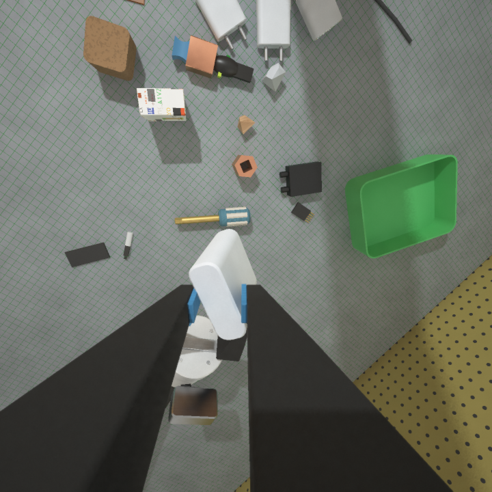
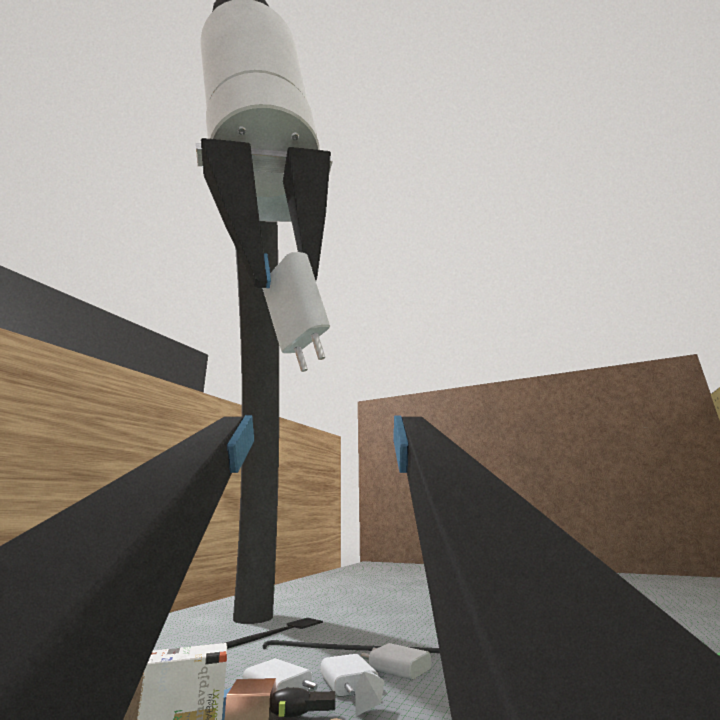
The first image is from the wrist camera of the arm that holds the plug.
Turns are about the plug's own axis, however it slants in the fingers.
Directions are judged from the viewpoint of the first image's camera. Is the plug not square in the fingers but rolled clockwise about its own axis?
No
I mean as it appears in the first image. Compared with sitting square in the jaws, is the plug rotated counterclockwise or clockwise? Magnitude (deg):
Counterclockwise, 21 degrees
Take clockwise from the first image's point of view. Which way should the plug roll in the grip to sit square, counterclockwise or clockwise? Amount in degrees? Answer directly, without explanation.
Clockwise, 21 degrees
